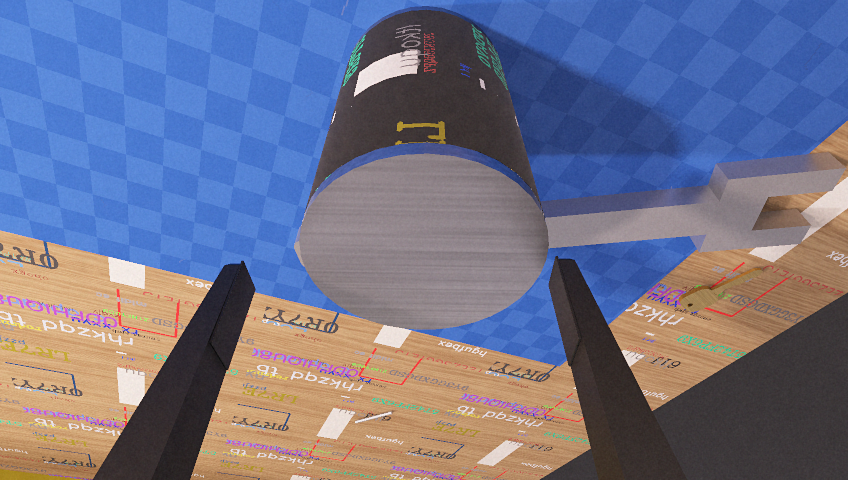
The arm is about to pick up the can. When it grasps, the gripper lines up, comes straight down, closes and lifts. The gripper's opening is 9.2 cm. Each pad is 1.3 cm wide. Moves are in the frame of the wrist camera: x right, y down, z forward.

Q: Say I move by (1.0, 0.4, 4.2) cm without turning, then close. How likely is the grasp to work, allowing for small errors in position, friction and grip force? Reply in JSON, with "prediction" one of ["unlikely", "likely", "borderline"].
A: {"prediction": "unlikely"}

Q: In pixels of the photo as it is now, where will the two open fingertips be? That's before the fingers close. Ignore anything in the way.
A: (314, 277) and (546, 274)

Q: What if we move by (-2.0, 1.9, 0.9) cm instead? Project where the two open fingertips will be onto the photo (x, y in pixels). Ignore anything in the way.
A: (198, 330) and (480, 327)

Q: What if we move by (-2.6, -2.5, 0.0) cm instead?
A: (166, 192) and (467, 187)

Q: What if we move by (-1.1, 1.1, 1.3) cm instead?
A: (231, 305) and (508, 301)

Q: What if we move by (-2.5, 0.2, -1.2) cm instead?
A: (143, 286) and (471, 282)

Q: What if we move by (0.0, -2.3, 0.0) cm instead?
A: (250, 201) and (551, 196)

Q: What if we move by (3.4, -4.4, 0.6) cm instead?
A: (362, 136) and (652, 130)

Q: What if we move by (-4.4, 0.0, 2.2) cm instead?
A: (149, 270) and (409, 266)
